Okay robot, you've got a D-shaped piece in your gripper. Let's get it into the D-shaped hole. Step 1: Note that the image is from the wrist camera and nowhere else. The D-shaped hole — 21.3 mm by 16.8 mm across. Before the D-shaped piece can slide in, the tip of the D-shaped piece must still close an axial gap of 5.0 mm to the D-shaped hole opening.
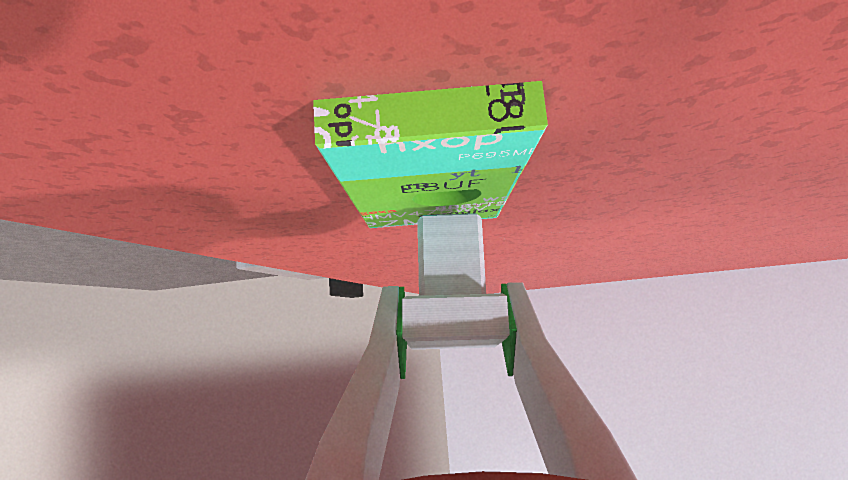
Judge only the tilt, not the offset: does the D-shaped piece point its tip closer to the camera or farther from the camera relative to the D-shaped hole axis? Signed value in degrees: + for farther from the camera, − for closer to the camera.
7
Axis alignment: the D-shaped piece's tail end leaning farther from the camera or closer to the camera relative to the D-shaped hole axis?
Closer
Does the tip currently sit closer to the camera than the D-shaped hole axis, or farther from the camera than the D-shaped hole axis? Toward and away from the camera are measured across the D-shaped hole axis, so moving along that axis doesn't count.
Farther
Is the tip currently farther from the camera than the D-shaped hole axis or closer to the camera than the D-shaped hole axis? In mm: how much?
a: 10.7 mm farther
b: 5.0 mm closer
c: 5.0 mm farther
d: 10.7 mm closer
a
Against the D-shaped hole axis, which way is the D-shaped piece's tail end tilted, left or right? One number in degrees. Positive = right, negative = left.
-3
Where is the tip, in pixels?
[449, 220]
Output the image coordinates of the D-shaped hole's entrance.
[446, 196]
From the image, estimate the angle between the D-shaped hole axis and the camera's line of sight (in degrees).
75
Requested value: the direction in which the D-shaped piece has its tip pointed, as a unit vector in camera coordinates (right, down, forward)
[-0.02, -0.95, 0.30]
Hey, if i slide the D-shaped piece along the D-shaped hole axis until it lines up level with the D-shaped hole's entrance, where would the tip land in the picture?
[448, 205]
